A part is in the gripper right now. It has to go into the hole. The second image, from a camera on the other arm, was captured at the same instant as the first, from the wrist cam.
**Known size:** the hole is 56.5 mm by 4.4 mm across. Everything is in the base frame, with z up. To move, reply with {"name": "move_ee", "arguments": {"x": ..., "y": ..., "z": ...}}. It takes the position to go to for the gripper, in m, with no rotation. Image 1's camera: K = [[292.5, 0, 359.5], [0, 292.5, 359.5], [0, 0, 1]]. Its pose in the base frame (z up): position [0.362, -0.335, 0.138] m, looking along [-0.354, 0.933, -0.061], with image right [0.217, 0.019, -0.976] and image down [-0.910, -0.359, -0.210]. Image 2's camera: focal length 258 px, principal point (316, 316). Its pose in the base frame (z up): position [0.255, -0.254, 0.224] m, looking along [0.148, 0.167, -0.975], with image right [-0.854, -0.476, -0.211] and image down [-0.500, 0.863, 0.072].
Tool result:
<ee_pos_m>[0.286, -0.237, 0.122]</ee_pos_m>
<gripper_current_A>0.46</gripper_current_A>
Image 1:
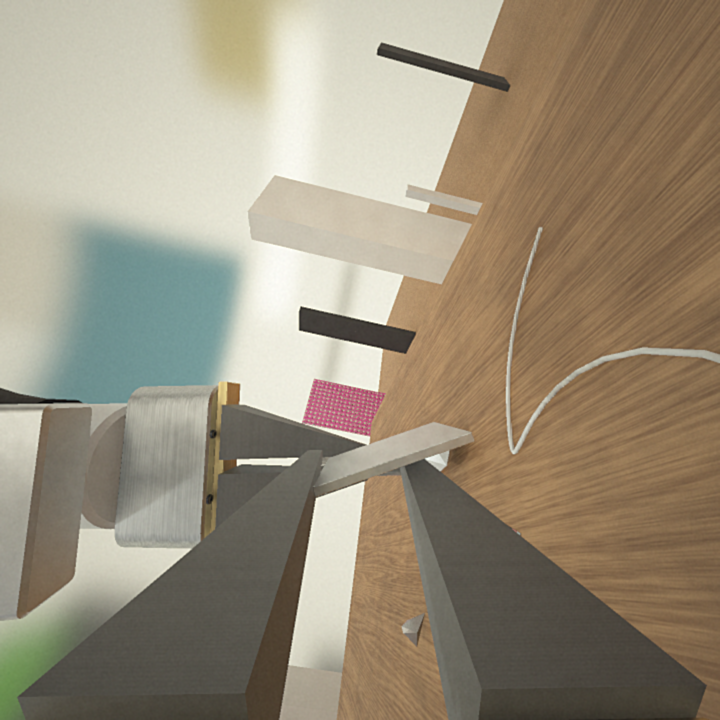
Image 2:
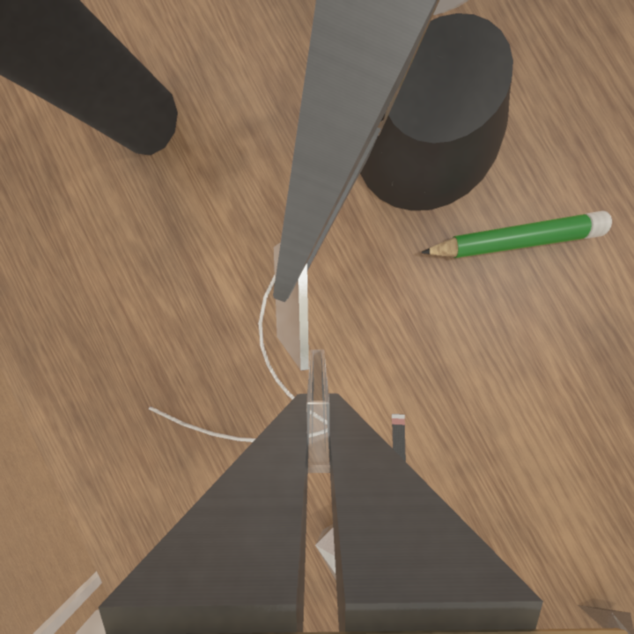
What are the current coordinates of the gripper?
[0.286, -0.237, 0.122]
